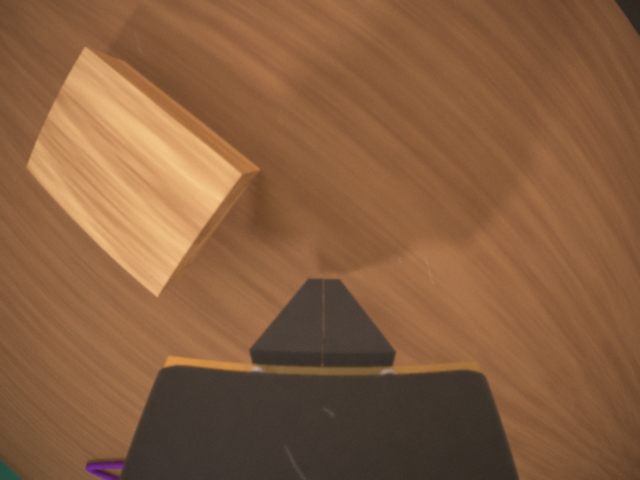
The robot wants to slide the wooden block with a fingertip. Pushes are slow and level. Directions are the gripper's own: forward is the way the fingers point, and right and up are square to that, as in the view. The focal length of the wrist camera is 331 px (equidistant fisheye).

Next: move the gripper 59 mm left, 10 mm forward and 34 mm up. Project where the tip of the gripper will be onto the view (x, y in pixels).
(173, 203)

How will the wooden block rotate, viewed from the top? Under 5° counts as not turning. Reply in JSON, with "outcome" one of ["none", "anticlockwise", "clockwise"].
{"outcome": "none"}
